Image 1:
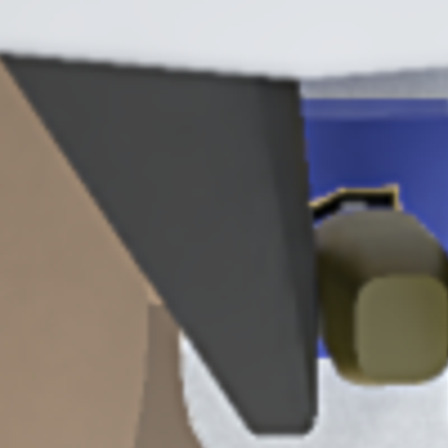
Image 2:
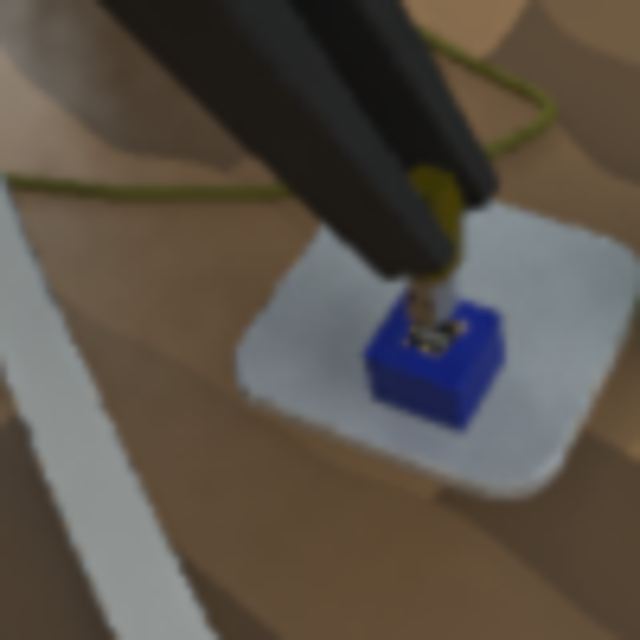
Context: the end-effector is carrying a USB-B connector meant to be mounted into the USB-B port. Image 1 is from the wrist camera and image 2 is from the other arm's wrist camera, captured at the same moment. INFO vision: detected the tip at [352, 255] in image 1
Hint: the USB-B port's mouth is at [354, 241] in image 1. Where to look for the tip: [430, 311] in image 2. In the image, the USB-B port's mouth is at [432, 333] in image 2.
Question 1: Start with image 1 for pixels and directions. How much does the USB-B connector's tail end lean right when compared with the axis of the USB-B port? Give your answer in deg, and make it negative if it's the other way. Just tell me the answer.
8.6
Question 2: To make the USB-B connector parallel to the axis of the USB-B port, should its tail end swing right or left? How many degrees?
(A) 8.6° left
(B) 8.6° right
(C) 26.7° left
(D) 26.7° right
A
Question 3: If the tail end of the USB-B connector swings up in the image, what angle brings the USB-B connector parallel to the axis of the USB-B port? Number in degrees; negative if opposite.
0.0
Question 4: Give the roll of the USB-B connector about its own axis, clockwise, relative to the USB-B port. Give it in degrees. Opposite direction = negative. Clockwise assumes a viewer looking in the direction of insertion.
0.8
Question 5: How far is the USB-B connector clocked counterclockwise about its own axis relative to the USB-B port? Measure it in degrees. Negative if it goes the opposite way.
-0.8
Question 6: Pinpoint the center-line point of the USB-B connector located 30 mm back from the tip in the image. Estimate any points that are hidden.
[400, 326]
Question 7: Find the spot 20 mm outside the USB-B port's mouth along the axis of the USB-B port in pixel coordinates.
[348, 284]
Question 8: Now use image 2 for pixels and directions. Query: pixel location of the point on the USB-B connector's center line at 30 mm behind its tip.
[428, 187]
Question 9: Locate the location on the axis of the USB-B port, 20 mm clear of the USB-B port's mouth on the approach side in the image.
[423, 265]
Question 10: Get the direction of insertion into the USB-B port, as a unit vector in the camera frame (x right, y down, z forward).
[-0.03, 0.62, 0.79]
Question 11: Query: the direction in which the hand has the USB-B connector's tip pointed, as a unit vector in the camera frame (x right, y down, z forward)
[-0.09, 0.72, 0.69]
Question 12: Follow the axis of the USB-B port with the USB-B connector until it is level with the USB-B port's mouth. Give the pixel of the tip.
[432, 333]
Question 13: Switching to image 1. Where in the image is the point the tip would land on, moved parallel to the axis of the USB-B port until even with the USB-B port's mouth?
[354, 242]
